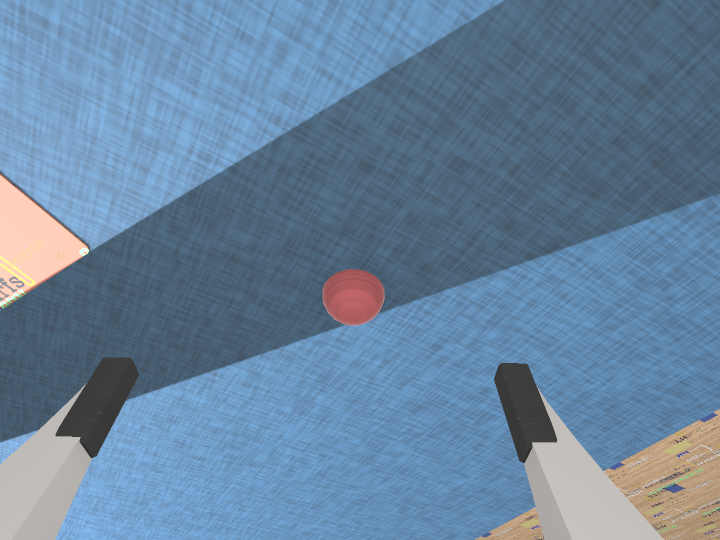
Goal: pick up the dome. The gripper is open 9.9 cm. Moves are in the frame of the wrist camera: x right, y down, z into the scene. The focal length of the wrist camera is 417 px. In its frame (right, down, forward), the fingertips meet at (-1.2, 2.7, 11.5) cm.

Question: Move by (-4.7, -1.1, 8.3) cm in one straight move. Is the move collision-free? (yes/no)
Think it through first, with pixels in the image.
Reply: Path of the gripper's tip: (317, 368) to (236, 303)
Height above the table: 7.8 cm to 0.4 cm
After 8.3 cm, a finger hits the dome at (355, 315).
Answer: no
